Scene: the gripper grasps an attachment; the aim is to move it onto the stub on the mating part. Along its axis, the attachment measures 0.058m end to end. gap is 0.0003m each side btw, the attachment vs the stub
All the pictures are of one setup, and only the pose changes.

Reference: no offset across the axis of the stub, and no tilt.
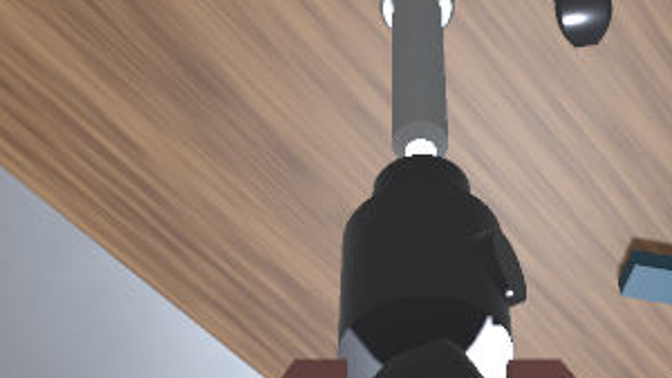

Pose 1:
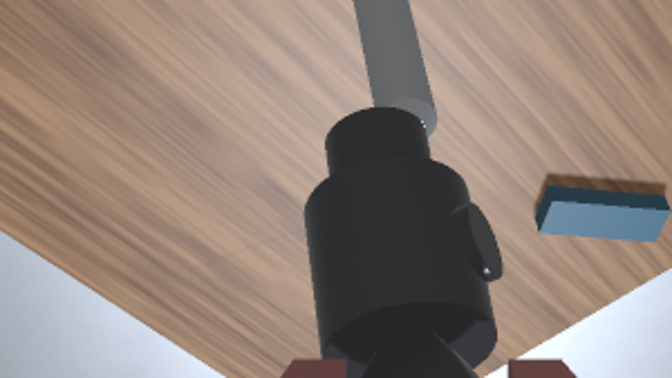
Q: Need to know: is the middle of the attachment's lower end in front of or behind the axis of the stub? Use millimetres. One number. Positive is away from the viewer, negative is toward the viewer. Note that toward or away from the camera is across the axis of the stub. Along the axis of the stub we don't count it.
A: -2.3

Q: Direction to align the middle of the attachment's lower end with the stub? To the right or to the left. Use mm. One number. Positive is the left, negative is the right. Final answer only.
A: -4.5

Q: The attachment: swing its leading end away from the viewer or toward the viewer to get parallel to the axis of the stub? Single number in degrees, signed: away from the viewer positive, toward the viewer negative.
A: 12
